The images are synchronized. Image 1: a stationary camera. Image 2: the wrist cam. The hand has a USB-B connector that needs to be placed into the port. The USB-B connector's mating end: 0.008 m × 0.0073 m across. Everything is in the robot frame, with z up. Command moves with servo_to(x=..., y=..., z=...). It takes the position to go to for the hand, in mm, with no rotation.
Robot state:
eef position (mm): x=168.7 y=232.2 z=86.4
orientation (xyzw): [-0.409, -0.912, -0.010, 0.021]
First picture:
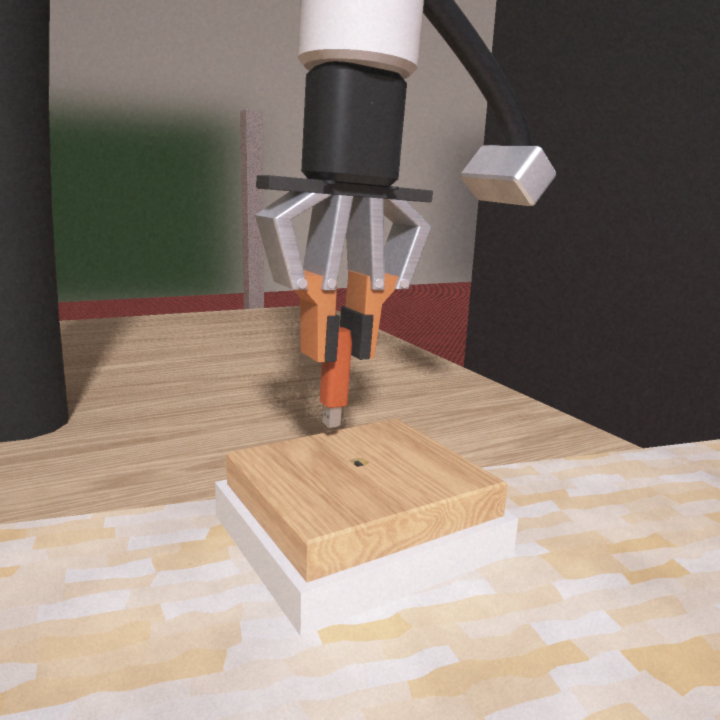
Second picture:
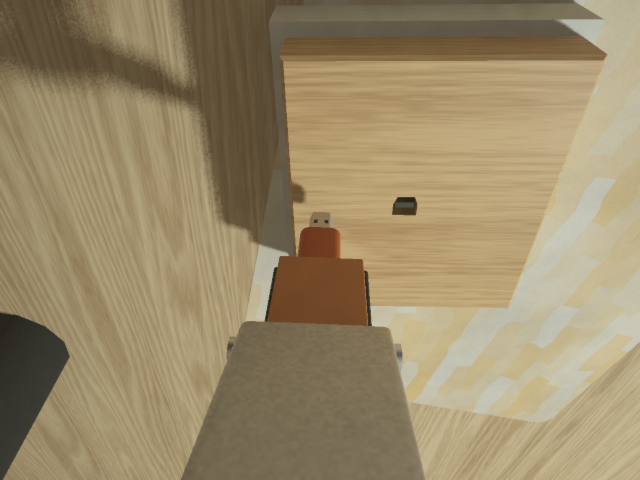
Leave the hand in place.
servo_to(x=168.7, y=232.2, z=86.4)
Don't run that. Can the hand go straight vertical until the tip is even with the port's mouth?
servo_to(x=168.7, y=232.2, z=77.3)
